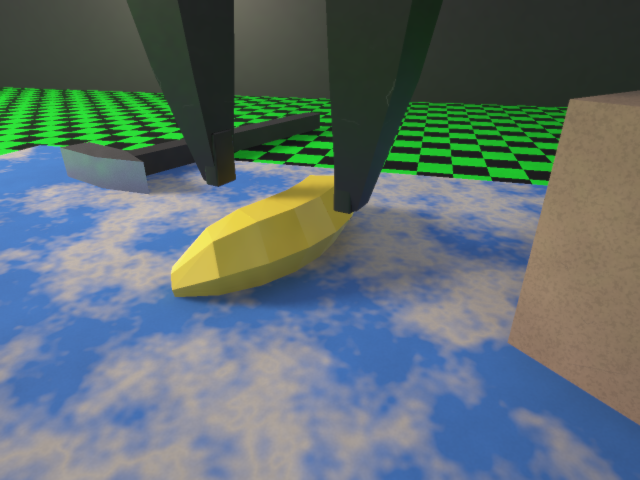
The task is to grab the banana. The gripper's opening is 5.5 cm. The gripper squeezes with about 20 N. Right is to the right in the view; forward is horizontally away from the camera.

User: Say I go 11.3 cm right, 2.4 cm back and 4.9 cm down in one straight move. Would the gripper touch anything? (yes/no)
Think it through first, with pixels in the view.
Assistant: Path of the gripper's tip: [280, 193] to [554, 326]
Height above the table: 3.5 cm to -1.4 cm
After 1.8 cm, a finger hits the banana at [257, 203].
Answer: yes
